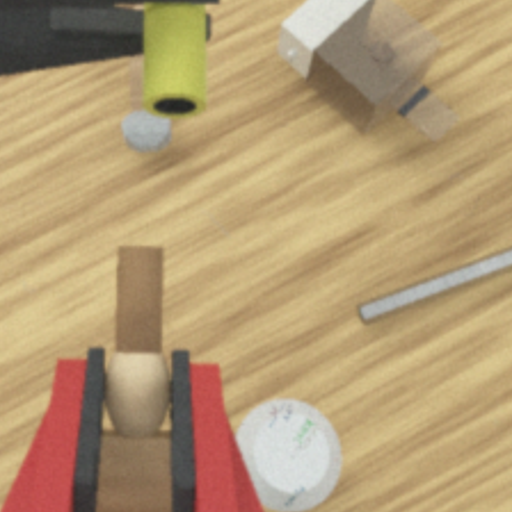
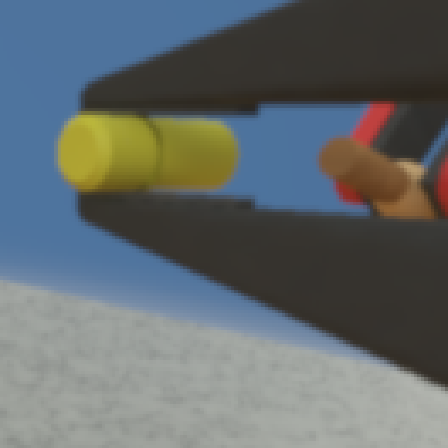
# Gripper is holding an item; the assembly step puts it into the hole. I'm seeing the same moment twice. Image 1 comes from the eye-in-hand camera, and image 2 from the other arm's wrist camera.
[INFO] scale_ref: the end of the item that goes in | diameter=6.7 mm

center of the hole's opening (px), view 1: (174, 106)
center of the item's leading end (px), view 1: (140, 246)
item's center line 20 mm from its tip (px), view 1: (137, 388)
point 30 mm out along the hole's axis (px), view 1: (174, 297)
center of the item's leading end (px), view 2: (336, 156)
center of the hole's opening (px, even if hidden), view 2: (210, 155)
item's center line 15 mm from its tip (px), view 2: (389, 184)
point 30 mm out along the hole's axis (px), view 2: (337, 159)
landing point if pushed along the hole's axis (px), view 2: (238, 153)
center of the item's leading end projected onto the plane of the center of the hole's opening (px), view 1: (143, 104)

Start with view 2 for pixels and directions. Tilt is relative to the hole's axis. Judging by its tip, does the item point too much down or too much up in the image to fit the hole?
up

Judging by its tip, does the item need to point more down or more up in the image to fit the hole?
down

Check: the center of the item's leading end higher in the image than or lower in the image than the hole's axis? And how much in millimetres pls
0.4 mm higher

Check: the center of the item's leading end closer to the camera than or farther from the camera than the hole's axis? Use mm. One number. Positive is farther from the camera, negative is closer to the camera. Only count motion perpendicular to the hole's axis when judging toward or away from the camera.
-4.9
